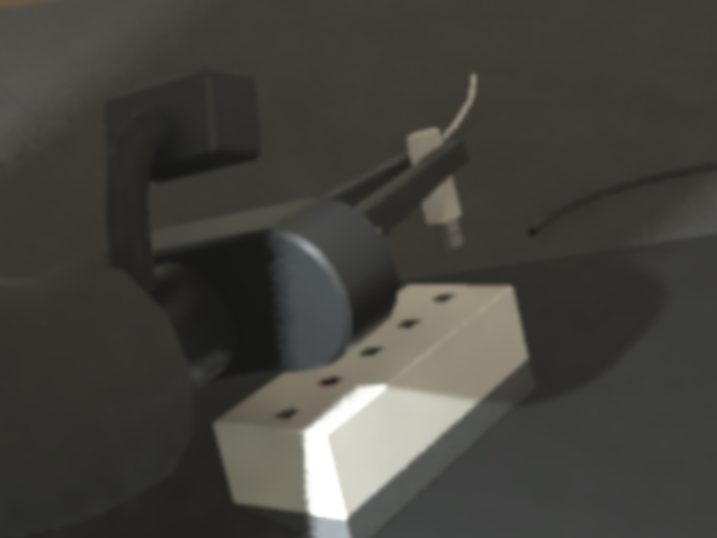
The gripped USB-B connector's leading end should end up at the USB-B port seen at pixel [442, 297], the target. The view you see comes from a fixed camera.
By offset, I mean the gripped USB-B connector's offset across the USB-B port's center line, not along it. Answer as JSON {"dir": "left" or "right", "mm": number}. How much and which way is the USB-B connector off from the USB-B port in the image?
{"dir": "right", "mm": 7.8}

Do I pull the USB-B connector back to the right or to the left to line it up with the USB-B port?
left

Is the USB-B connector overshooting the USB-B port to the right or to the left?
right

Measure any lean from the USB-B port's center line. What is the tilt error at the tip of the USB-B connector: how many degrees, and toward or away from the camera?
7.2° toward the camera

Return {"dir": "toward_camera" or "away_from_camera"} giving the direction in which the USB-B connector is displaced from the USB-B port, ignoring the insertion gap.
{"dir": "away_from_camera"}

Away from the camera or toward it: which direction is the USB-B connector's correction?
Toward the camera.

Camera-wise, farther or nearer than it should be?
Farther
